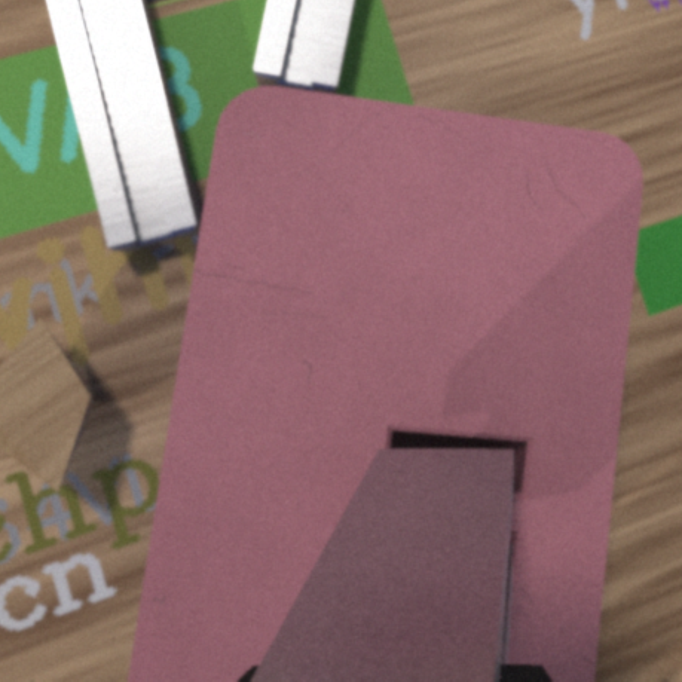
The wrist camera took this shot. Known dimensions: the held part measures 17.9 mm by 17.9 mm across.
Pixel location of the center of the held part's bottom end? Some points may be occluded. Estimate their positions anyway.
(446, 515)
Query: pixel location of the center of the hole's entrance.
(452, 507)
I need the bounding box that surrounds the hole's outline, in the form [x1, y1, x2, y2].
[375, 431, 526, 584]
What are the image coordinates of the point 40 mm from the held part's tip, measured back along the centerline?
(414, 637)
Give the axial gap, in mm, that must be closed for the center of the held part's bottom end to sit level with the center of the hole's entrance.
Hard to tell from nearly end-on: about 0 to 12 mm. A look from the side would help.
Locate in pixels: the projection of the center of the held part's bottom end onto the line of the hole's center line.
(460, 520)
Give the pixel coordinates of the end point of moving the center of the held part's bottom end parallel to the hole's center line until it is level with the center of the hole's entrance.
(439, 503)
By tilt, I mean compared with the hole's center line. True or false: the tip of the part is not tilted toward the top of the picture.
False
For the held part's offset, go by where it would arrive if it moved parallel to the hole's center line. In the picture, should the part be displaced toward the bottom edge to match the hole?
Yes
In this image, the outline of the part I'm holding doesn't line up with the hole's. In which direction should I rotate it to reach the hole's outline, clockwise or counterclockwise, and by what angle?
Clockwise, 6.6°.
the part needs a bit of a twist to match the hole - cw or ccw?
cw
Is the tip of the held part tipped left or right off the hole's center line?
right
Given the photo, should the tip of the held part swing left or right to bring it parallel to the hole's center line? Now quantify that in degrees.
left, 10.7°
